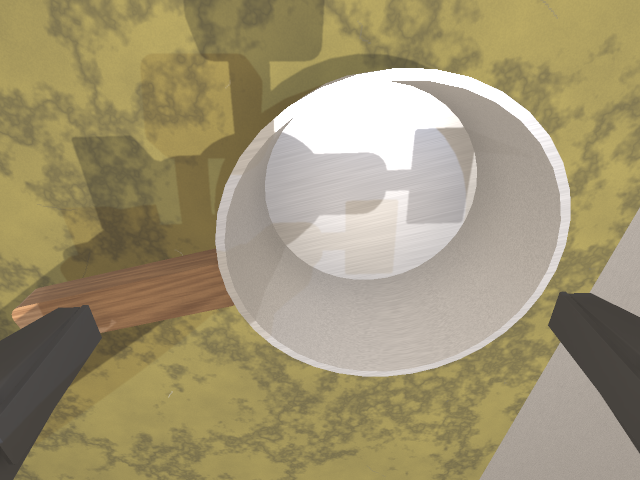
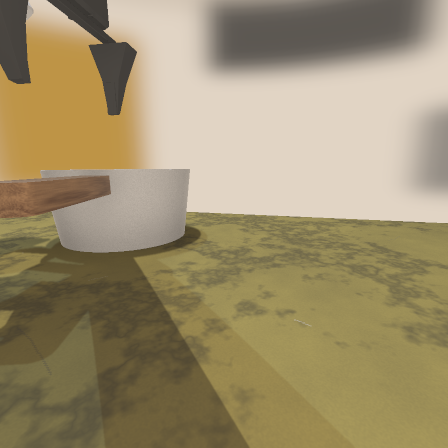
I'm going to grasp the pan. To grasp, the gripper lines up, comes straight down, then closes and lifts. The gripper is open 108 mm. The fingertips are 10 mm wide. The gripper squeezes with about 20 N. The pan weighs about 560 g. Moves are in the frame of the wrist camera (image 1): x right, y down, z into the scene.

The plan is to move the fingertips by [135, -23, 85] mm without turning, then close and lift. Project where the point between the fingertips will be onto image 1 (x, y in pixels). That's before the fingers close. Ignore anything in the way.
[617, 228]

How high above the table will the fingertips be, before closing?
40 mm

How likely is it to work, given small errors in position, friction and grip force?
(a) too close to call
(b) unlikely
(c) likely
c

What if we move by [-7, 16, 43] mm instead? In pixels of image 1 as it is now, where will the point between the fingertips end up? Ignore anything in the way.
[303, 337]

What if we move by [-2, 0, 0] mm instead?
[315, 314]

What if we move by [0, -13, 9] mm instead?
[323, 256]
